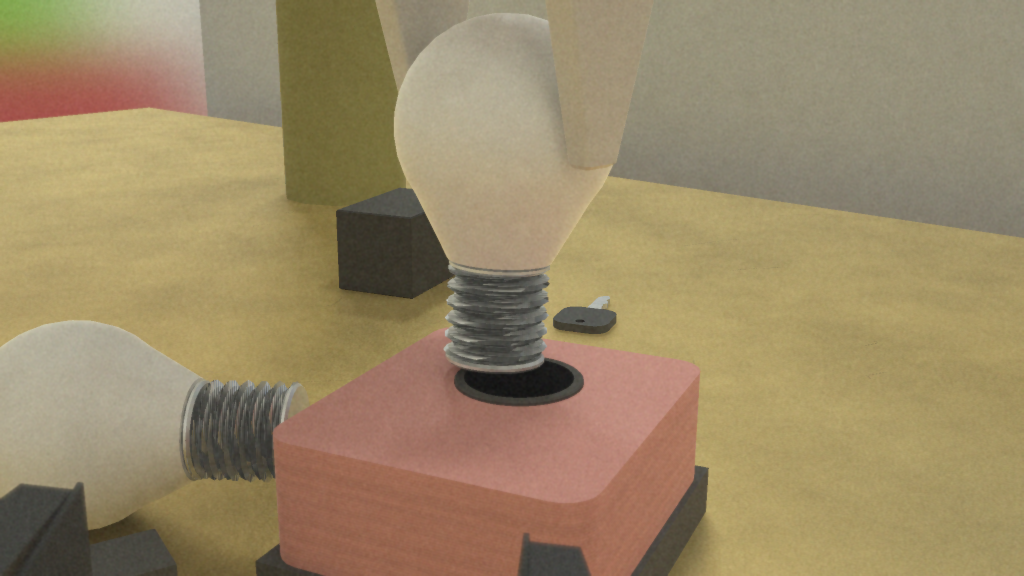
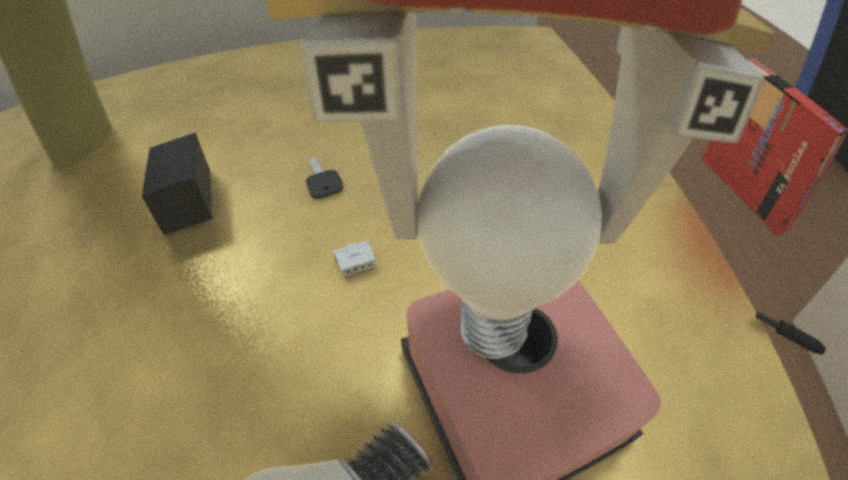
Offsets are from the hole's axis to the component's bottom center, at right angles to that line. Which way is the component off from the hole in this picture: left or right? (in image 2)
left

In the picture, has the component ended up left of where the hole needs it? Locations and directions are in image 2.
Yes

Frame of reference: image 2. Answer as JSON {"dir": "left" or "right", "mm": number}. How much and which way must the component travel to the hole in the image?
{"dir": "right", "mm": 9.8}

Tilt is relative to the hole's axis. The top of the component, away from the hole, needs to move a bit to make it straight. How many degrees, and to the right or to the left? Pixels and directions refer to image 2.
2° to the right

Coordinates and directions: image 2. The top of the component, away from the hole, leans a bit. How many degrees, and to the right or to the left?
2° to the left

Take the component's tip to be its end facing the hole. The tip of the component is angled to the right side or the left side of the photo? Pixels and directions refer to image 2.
It is angled to the right side.

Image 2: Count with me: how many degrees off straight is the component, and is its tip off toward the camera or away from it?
4 degrees, toward the camera.

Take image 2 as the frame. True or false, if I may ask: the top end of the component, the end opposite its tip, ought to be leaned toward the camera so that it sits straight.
True

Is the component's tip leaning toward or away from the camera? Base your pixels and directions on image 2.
It's leaning toward the camera.
